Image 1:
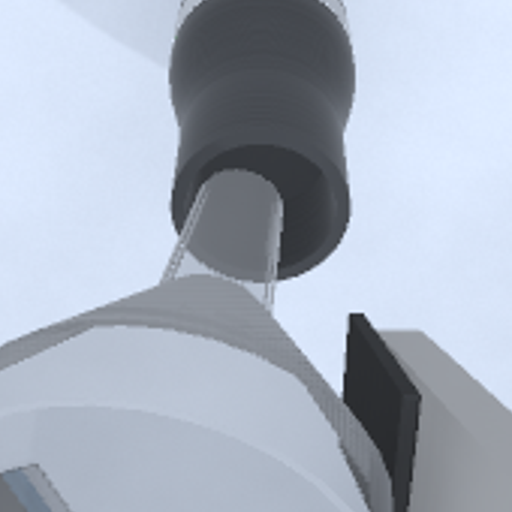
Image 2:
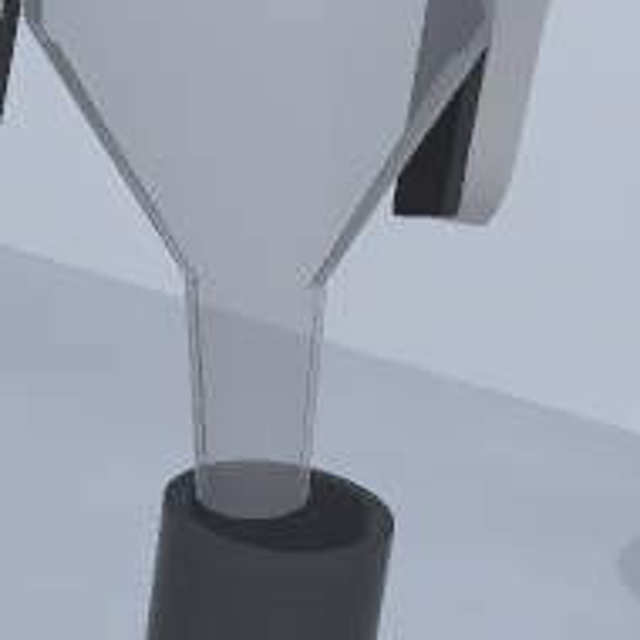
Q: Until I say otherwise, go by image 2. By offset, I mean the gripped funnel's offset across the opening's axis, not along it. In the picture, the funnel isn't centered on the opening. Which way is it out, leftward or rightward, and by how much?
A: Leftward, 3 mm
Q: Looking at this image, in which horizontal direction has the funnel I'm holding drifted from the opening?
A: To the left.
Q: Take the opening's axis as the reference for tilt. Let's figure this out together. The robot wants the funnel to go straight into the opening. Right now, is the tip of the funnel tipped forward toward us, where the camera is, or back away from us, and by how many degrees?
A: Back away from us, 3 degrees.
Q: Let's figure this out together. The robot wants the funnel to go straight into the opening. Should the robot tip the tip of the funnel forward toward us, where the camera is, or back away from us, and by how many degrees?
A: Forward toward us, 3 degrees.
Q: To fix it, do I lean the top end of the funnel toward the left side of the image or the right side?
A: Right side
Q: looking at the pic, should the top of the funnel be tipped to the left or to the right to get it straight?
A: right
